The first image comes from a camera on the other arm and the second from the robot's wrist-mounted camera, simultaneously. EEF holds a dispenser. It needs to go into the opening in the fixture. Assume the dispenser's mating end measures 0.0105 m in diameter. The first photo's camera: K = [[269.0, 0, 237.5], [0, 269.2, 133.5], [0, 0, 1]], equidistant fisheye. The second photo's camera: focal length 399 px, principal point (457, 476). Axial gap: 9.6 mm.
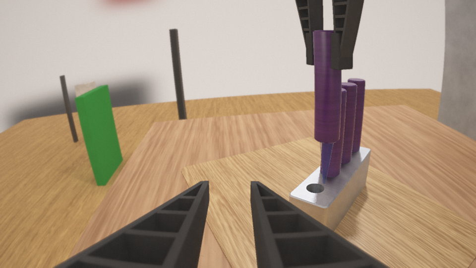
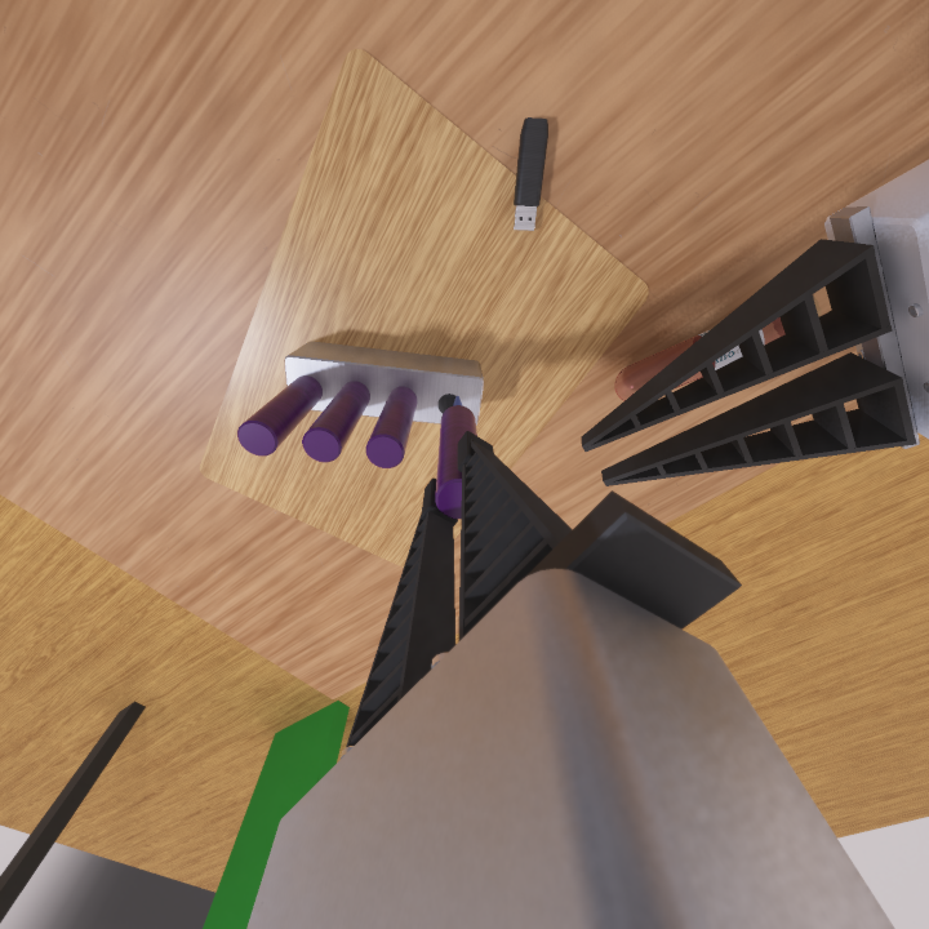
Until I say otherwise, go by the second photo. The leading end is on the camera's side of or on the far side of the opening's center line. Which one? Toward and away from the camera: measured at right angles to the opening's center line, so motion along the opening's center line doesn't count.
camera's side
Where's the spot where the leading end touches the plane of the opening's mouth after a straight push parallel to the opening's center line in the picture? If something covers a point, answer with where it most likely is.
(457, 392)
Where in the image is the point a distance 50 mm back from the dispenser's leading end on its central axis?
(458, 432)
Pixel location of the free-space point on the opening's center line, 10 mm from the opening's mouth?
(449, 410)
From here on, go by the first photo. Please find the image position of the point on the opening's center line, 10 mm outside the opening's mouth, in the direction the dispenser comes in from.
(316, 177)
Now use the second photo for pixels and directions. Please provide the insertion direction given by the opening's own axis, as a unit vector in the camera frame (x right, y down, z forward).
[0.00, -0.50, 0.87]
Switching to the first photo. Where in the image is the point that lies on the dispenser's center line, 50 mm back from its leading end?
(327, 119)
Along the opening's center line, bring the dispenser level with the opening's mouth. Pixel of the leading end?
(322, 193)
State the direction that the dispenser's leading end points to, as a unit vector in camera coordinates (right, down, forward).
[0.08, 0.93, 0.35]
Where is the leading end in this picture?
(324, 183)
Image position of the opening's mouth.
(315, 188)
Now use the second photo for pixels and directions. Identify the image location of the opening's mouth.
(449, 405)
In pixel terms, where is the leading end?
(457, 397)
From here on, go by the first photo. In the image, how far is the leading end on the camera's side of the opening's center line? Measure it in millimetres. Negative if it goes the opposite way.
+7.3
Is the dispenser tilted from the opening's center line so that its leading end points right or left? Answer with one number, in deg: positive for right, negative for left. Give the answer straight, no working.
+1
